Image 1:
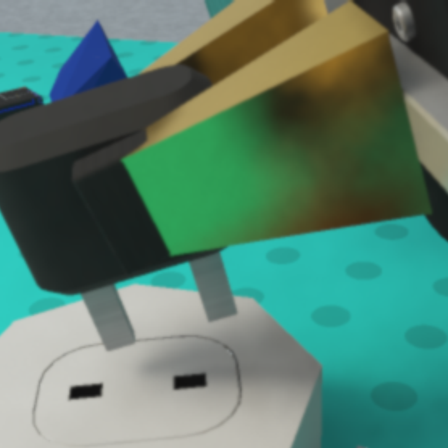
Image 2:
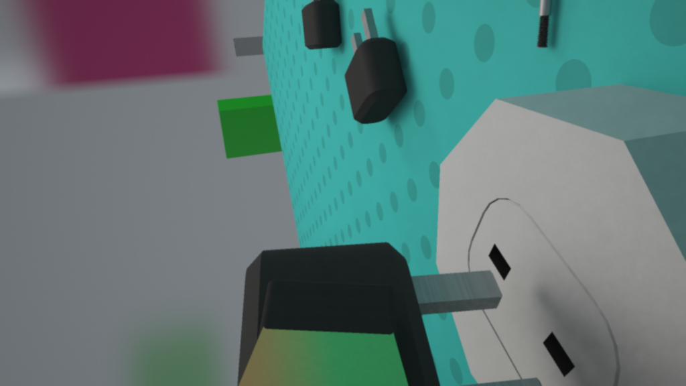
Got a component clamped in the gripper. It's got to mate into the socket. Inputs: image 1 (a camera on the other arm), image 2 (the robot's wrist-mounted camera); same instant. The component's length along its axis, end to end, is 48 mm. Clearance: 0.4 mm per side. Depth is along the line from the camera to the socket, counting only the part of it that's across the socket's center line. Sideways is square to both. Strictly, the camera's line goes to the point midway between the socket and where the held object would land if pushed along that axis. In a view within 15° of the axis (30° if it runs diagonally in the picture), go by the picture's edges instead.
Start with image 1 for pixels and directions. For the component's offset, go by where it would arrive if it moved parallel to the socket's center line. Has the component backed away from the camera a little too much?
Yes
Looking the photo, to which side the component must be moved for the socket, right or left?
Left
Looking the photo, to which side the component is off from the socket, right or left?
Right
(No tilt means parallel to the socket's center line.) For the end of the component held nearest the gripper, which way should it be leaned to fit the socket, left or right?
right
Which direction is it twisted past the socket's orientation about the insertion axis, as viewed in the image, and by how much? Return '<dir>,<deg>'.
counterclockwise,4
